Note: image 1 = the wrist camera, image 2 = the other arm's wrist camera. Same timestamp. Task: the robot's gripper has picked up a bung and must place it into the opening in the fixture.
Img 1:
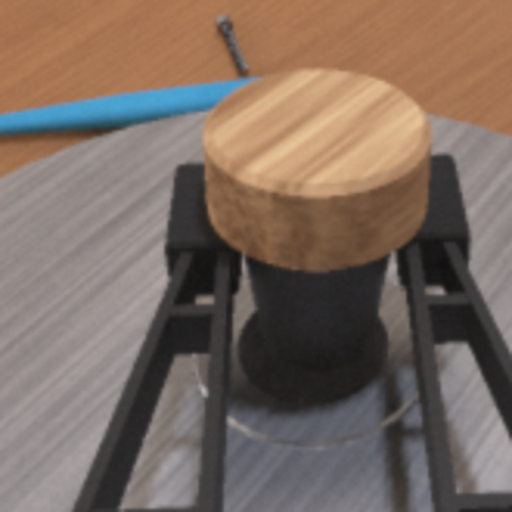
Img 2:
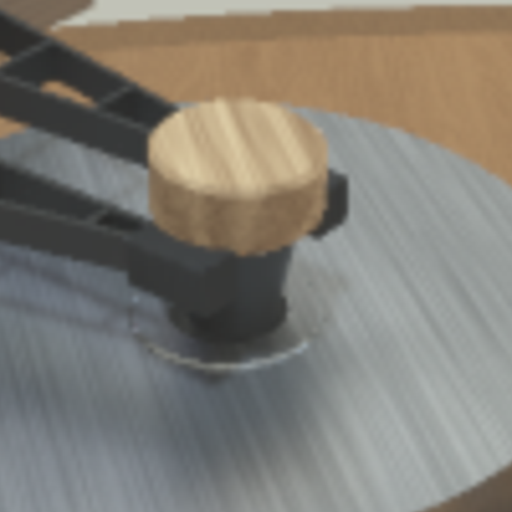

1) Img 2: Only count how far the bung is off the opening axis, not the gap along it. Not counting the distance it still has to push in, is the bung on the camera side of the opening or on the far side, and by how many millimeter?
On the camera side, 1.5 mm.
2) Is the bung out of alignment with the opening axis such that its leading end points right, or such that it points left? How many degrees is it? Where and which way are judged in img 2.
Left, 2.0°
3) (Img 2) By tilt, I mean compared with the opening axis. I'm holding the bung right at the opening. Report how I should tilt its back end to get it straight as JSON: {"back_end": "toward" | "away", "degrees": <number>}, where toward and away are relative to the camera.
{"back_end": "away", "degrees": 3.8}
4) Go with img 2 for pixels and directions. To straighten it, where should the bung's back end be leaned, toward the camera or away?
It should be leaned away from the camera.
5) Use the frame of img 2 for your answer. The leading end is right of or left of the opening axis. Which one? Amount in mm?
Right, 0.9 mm
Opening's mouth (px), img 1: (313, 343)
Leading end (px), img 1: (317, 329)
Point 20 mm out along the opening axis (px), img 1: (308, 229)
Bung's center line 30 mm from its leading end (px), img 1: (317, 139)
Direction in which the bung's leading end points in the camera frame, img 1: [-0.01, 0.86, 0.51]
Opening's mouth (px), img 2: (227, 308)
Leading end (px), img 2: (232, 309)
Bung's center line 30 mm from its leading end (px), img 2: (238, 155)
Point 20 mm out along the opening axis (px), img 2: (225, 203)
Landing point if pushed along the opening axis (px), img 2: (232, 313)
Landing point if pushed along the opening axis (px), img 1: (317, 333)
